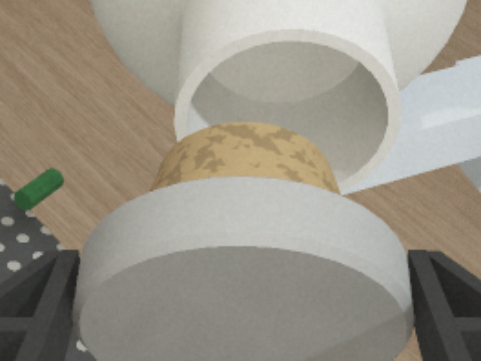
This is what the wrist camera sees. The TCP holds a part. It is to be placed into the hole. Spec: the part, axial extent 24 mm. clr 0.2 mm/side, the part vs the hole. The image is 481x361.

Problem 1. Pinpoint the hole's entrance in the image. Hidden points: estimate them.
[287, 125]
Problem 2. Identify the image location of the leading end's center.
[245, 182]
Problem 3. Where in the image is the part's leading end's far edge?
[249, 233]
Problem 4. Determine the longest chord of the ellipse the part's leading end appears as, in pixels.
173
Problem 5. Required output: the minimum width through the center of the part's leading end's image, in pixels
111
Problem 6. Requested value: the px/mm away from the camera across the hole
5.2
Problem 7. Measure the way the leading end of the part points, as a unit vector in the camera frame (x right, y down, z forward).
[0.02, -0.81, 0.58]
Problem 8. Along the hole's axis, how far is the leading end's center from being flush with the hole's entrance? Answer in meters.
0.0116 m
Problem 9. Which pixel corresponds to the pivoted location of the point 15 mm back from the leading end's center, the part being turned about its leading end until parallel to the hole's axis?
[245, 267]
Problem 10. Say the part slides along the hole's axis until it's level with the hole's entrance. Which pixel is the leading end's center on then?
[245, 126]
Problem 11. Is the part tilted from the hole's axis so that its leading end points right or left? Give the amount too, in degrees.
1 deg right
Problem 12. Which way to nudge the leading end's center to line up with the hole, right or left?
right
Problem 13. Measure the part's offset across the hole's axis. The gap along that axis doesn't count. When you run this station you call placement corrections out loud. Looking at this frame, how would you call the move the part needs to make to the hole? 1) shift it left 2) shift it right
2
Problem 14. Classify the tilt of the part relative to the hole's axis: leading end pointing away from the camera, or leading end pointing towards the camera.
towards
